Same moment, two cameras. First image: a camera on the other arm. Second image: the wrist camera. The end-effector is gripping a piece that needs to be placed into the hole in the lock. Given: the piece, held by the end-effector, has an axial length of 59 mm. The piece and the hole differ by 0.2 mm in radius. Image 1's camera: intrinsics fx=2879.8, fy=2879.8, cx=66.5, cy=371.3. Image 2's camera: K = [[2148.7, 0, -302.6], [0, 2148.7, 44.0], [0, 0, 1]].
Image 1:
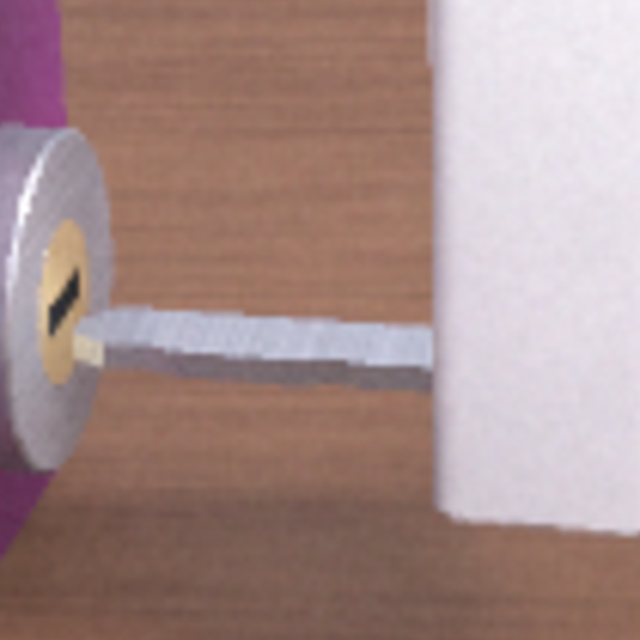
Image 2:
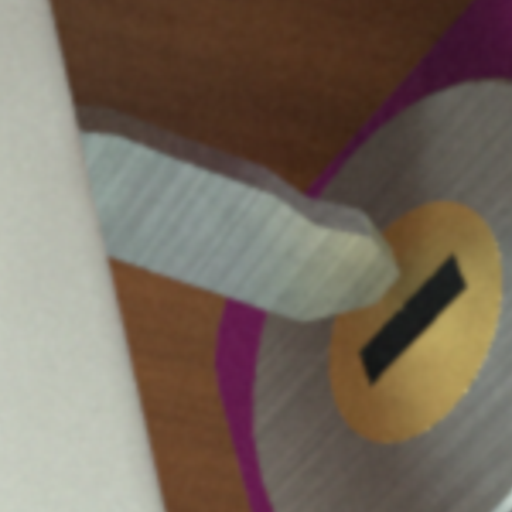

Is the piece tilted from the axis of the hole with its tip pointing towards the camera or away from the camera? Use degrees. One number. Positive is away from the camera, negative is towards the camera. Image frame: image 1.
-4

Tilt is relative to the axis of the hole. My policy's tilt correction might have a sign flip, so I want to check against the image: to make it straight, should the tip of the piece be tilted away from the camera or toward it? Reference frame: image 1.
The tip should be tilted away from the camera.

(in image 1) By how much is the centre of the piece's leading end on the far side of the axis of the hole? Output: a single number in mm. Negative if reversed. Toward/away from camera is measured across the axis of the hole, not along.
+2

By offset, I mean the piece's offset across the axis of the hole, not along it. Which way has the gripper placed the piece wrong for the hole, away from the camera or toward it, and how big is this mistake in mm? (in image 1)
Away from the camera, 2 mm.
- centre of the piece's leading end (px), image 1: x=76, y=338
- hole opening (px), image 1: x=63, y=302
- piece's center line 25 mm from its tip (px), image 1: x=368, y=358
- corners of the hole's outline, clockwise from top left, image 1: x=77, y=265, x=79, y=295, x=49, y=339, x=47, y=309
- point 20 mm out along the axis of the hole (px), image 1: x=294, y=320
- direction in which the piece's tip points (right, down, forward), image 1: [-0.97, -0.07, 0.22]
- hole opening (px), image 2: x=412, y=320
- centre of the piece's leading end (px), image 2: x=383, y=275
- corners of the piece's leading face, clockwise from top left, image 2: x=389, y=246, x=400, y=274, x=376, y=304, x=366, y=275
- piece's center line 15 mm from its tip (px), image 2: x=151, y=194
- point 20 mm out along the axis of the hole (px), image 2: x=109, y=198
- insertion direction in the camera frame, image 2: [0.89, 0.36, 0.27]
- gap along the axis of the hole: 1 mm
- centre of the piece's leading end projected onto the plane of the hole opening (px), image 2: x=395, y=280
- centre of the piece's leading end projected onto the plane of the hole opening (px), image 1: x=66, y=337

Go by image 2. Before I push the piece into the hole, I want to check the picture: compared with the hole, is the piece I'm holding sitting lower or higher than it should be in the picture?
higher

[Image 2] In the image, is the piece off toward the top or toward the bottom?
Top

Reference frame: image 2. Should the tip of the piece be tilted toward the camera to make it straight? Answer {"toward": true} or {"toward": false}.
{"toward": false}

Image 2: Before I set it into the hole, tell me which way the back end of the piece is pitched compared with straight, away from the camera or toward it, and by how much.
Away from the camera by 3°
